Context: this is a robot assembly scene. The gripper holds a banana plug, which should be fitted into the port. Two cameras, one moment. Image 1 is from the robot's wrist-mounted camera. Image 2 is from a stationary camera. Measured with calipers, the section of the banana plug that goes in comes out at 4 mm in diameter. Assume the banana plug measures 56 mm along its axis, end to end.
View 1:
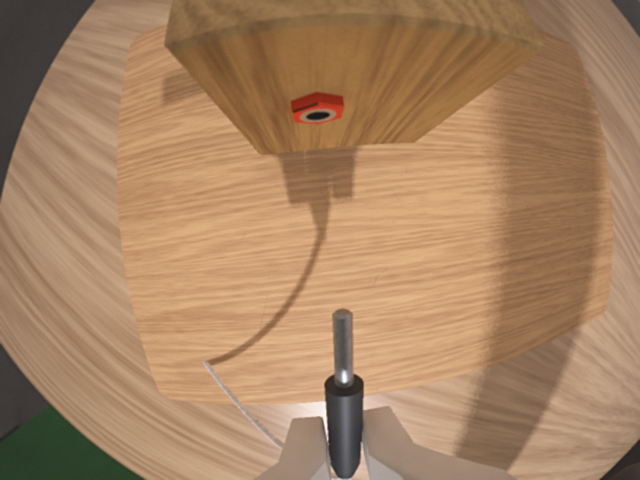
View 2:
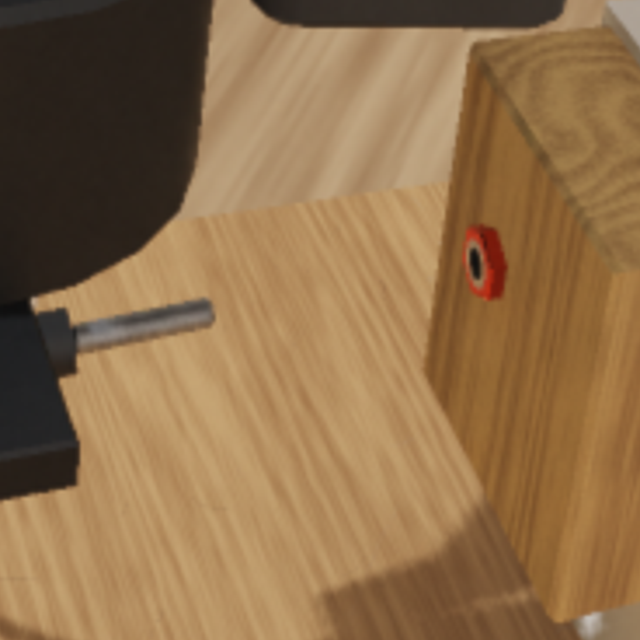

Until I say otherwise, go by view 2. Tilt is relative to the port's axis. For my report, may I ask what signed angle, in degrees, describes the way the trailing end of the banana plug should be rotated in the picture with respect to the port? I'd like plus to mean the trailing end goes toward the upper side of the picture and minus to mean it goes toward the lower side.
+2°
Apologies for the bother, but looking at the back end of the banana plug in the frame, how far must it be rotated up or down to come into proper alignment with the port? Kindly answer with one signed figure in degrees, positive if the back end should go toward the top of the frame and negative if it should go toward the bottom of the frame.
+2°
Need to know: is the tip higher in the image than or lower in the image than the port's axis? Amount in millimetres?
0.4 mm lower
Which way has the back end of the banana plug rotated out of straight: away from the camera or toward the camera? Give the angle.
Away from the camera, 6°
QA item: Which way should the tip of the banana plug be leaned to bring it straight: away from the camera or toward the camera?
The tip should be leaned 6° away from the camera.
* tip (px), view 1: [342, 311]
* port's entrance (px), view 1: [318, 115]
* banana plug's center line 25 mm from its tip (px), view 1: [344, 405]
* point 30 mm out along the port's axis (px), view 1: [335, 275]
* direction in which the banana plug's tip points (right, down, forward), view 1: [-0.05, -0.98, -0.17]
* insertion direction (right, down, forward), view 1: [-0.11, -0.99, -0.07]
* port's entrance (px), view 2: [475, 263]
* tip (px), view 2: [213, 311]
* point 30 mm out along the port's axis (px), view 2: [264, 299]
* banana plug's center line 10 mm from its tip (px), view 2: [135, 327]
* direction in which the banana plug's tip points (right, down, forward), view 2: [0.92, -0.13, 0.37]
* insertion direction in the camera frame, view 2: [0.88, -0.08, 0.46]
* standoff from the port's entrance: 37.1 mm
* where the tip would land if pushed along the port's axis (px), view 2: [477, 266]
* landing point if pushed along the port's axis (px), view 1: [321, 115]
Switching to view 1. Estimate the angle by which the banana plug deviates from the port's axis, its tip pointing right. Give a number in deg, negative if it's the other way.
4
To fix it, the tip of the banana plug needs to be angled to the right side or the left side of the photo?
It needs to be angled to the left side.
